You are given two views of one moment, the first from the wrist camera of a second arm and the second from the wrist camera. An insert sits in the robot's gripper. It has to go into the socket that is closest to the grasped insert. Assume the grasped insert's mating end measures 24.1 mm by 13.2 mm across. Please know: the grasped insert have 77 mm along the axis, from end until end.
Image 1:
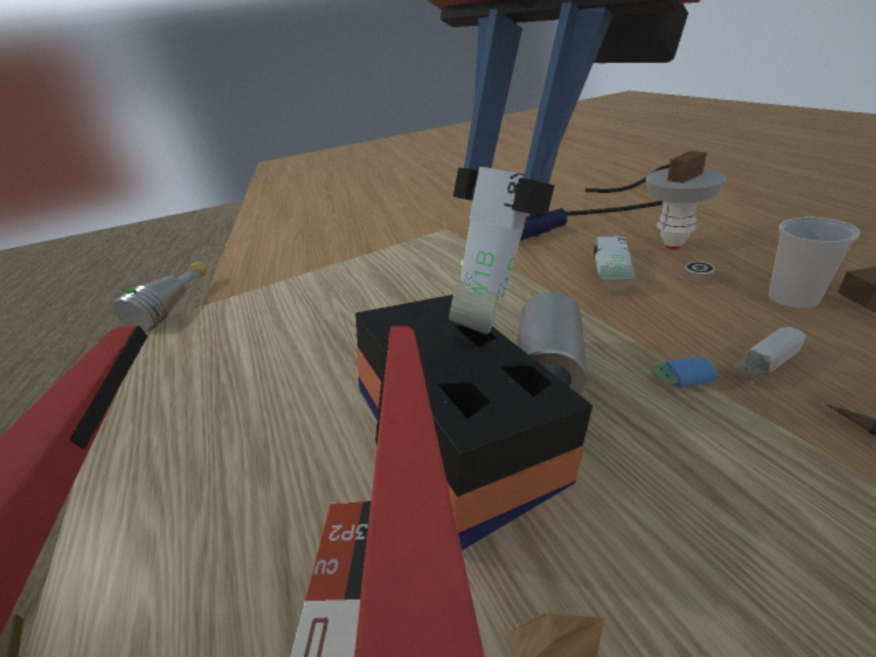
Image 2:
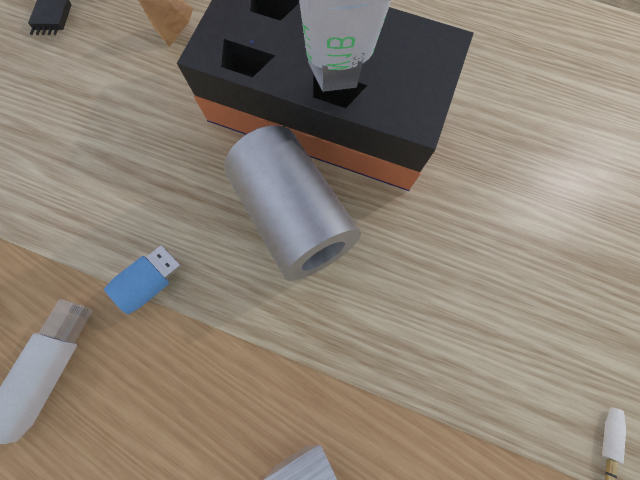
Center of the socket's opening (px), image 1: (477, 333)
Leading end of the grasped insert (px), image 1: (473, 325)
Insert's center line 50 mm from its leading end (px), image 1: (494, 230)
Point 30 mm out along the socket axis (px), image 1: (481, 281)
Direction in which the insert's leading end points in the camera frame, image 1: [-0.18, 0.93, 0.32]
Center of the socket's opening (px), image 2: (334, 89)
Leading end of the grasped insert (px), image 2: (337, 75)
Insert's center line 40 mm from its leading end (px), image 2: (344, 12)
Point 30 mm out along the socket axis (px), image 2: (338, 34)
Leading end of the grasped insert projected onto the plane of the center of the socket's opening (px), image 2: (337, 84)
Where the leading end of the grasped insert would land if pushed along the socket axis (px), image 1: (473, 334)
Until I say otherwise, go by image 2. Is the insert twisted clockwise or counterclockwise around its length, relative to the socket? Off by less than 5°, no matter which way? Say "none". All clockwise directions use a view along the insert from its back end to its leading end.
Counterclockwise
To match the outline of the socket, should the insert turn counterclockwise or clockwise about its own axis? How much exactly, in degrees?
Clockwise, 27°
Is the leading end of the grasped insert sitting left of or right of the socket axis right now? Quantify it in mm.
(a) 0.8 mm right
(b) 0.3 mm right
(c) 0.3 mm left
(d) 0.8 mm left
a
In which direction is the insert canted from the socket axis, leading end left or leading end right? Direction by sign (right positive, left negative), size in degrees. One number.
-1
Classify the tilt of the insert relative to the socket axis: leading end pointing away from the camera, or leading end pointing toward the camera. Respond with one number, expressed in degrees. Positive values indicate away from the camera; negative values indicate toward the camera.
13
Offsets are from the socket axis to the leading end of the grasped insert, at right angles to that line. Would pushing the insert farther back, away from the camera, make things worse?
Yes
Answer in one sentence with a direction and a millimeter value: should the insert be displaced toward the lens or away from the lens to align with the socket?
It should be displaced 2.8 mm toward the lens.
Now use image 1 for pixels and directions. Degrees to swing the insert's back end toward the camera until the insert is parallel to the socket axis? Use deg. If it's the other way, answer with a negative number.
11
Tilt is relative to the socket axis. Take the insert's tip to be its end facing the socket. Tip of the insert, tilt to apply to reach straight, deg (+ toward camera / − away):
-11°
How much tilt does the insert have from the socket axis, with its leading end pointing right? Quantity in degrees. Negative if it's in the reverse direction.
-8
